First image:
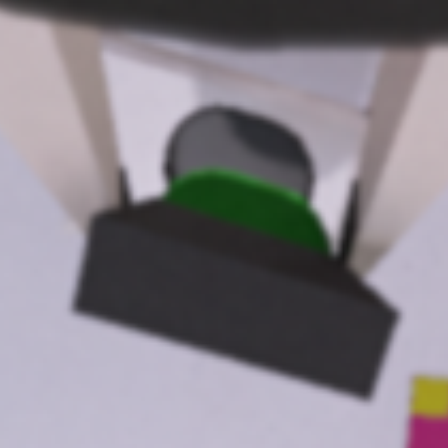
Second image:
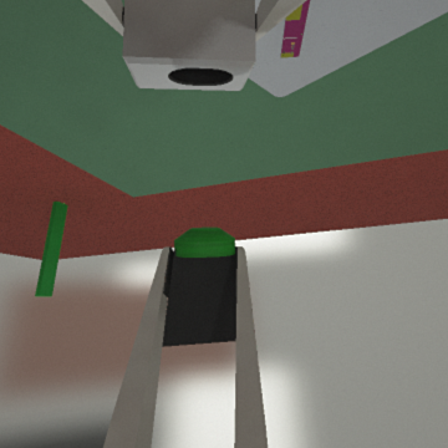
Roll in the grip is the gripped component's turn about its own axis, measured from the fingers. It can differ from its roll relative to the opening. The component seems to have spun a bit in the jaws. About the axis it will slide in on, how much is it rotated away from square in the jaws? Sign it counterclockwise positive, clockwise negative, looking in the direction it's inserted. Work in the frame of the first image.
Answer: -15°
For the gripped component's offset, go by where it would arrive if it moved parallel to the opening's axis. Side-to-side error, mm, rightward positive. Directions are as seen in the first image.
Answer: 1.9 mm
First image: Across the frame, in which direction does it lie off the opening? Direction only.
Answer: right
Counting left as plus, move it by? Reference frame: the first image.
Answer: 1.9 mm
